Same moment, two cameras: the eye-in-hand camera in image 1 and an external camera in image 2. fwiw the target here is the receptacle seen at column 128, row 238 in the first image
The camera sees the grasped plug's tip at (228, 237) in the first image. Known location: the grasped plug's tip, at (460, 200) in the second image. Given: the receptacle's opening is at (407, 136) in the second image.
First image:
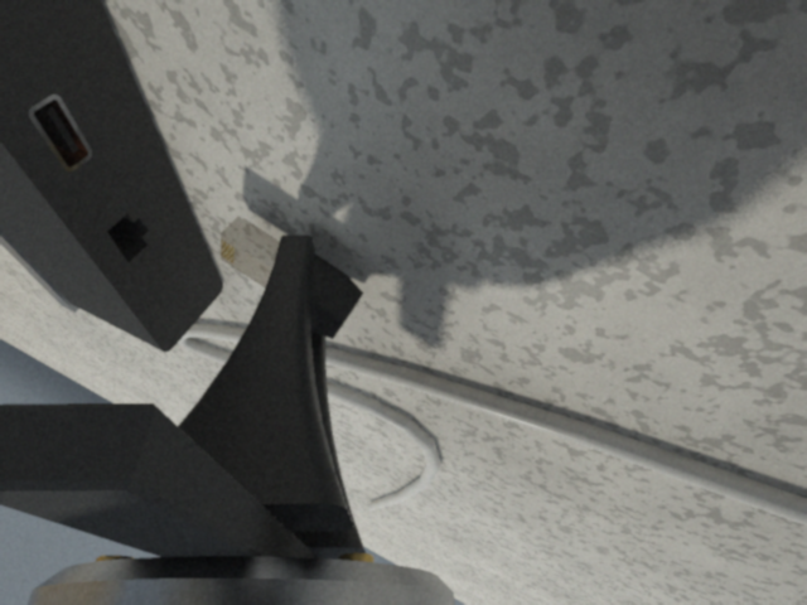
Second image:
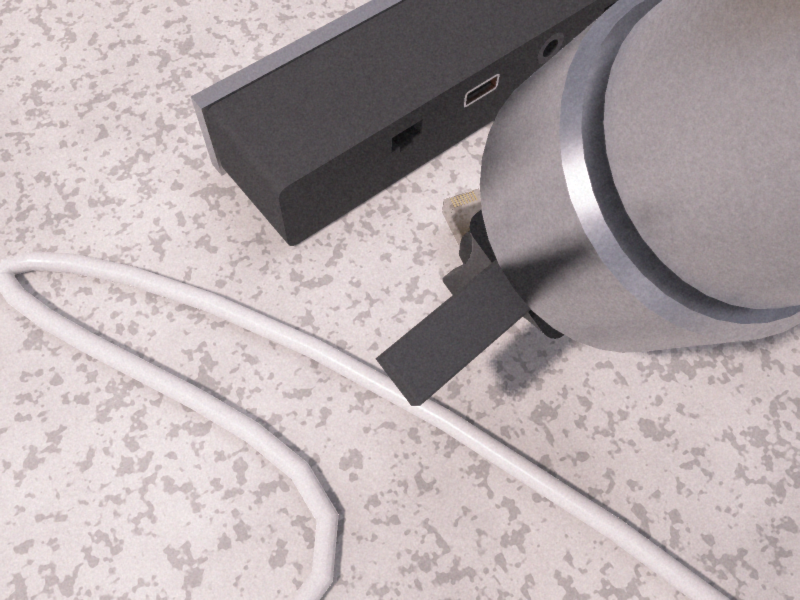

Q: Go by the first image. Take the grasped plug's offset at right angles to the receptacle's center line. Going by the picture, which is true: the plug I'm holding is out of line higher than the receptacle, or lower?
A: higher
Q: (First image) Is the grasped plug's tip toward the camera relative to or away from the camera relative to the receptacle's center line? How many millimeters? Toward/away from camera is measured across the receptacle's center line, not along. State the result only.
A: away, 2.3 mm
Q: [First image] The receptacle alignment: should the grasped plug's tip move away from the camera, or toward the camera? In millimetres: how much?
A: toward, 2.3 mm
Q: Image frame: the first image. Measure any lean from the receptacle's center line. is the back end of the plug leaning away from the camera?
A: yes
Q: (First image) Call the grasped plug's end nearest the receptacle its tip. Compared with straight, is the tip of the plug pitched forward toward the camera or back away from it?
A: The tip is pitched forward toward the camera.
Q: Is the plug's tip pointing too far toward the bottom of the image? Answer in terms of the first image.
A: No
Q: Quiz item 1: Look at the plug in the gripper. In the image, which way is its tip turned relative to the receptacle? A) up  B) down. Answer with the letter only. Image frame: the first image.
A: A
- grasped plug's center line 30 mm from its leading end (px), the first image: (333, 306)
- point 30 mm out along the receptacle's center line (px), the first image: (230, 286)
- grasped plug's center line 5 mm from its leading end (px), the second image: (466, 212)
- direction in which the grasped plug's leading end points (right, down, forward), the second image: [-0.36, -0.82, 0.45]
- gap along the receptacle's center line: 22.6 mm
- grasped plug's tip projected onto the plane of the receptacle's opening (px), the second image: (413, 153)
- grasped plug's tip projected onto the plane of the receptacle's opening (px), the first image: (153, 204)
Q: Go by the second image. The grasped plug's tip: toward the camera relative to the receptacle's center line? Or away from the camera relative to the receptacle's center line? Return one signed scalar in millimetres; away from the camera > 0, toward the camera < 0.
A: 10.2
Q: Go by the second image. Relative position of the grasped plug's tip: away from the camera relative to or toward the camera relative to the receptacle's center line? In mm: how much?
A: away, 10.2 mm
